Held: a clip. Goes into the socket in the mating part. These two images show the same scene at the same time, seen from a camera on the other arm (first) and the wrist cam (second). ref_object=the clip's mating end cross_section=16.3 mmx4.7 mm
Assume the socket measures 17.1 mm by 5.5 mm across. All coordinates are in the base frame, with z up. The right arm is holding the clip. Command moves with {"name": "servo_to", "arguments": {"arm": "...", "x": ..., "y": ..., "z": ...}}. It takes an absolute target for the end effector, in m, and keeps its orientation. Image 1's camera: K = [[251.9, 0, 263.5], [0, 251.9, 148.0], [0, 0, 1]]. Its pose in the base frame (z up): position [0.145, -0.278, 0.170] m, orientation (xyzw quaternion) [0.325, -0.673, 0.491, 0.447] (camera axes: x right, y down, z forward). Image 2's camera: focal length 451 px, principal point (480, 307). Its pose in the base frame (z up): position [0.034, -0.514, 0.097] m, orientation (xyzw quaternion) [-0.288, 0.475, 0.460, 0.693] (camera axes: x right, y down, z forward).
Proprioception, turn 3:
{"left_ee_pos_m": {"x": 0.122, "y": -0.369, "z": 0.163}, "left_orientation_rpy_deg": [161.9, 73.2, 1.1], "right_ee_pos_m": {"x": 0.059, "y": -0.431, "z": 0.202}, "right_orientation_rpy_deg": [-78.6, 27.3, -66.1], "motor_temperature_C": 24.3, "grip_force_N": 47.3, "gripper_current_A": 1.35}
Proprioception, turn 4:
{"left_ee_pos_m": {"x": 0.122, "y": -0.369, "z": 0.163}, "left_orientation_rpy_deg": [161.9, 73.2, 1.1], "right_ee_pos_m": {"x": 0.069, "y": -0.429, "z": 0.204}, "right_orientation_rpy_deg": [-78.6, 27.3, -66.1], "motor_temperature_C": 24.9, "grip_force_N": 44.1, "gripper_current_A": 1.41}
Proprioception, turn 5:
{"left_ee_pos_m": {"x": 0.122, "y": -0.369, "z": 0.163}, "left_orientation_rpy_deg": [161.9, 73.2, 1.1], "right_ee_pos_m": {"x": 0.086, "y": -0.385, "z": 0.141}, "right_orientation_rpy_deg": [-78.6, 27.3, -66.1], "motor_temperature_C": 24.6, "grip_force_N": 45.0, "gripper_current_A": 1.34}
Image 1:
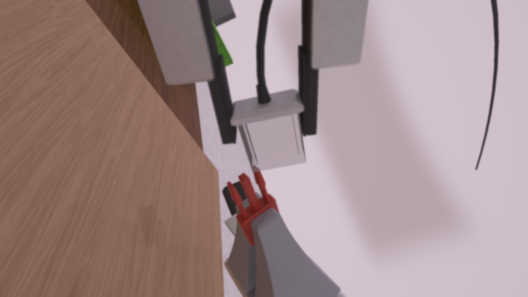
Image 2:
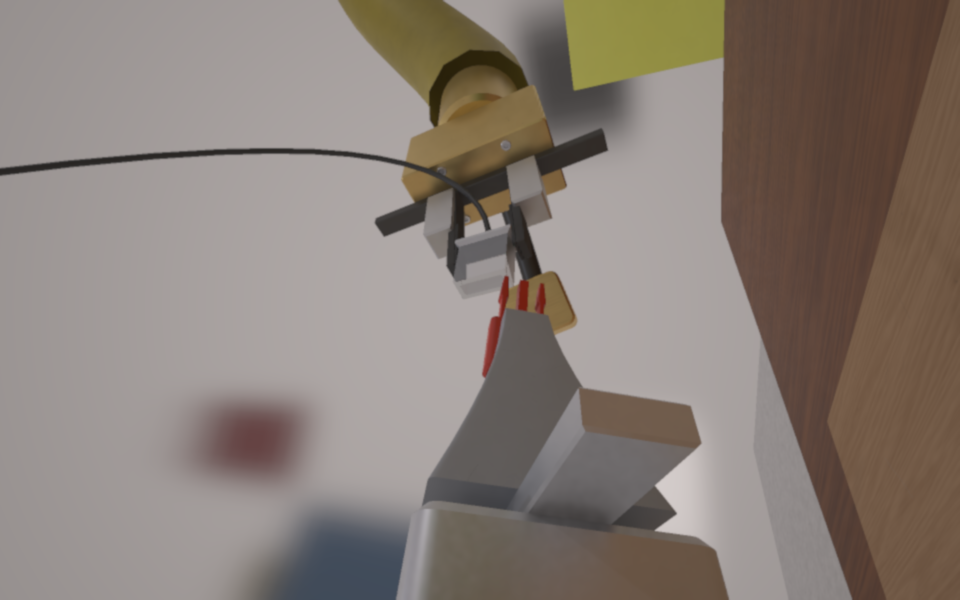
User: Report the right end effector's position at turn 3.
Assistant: {"x": 0.059, "y": -0.431, "z": 0.202}

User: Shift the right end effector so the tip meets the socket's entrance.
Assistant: {"name": "servo_to", "arguments": {"arm": "right", "x": 0.088, "y": -0.383, "z": 0.158}}

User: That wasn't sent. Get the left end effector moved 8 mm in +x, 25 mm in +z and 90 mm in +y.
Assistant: {"name": "servo_to", "arguments": {"arm": "left", "x": 0.130, "y": -0.279, "z": 0.188}}

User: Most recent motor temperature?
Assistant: 24.6 C
